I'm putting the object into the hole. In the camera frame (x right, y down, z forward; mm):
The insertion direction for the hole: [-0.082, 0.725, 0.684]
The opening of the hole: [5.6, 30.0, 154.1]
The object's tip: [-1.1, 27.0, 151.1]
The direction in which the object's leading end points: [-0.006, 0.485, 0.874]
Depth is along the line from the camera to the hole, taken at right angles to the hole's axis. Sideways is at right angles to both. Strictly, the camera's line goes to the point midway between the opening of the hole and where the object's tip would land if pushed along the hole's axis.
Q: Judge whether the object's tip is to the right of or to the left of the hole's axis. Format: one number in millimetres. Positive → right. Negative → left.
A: -7.0
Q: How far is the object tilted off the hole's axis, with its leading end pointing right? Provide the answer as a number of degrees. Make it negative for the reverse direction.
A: +2
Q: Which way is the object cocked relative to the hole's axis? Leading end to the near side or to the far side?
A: far side
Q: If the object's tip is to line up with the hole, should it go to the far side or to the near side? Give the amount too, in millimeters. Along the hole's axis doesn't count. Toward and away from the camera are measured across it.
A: 1.1 mm to the far side
